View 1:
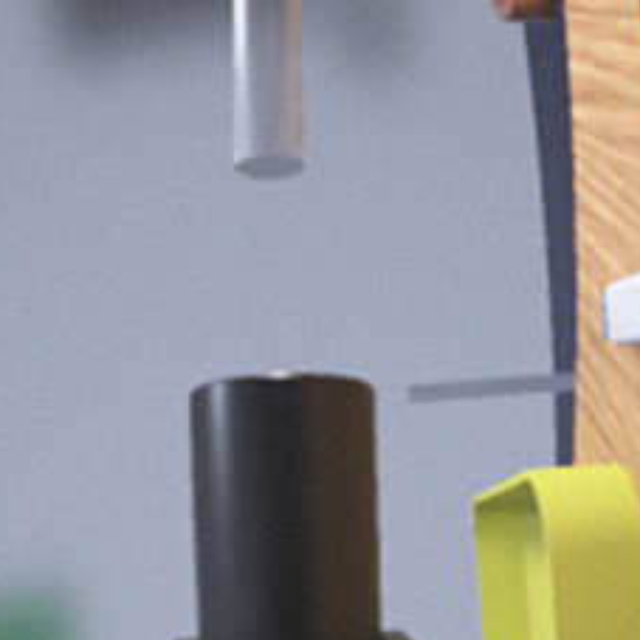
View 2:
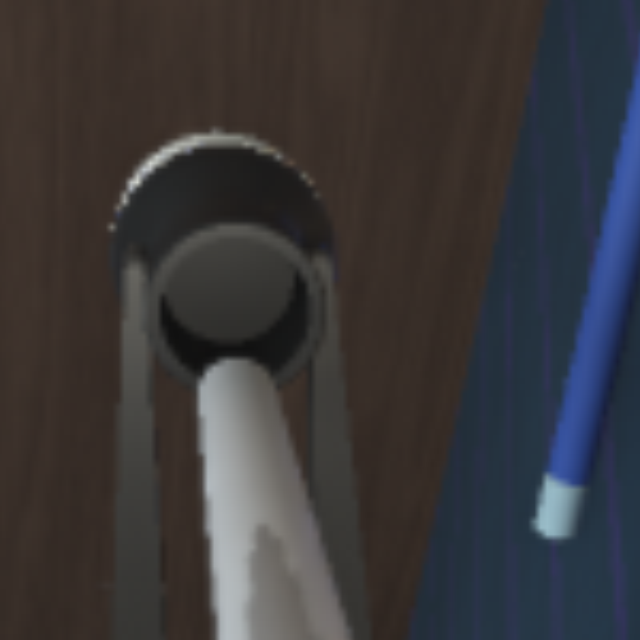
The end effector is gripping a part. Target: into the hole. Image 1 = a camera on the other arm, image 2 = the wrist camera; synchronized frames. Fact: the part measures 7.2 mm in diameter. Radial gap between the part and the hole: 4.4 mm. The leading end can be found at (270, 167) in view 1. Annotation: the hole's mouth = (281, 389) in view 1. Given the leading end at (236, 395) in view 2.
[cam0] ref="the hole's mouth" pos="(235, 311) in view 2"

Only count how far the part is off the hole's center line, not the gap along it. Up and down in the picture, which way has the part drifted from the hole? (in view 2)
Down

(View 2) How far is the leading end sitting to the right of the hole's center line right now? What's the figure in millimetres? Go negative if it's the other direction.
-0.6

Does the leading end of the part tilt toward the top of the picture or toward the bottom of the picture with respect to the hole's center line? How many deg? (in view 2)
0°
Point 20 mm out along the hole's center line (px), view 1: (276, 213)
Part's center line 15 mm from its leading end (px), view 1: (268, 51)
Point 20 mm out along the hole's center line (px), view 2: (241, 340)
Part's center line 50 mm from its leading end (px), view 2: (261, 526)
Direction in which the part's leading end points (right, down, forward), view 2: [-0.08, -0.34, 0.94]
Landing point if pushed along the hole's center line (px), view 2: (230, 354)
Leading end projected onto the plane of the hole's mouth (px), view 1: (276, 381)
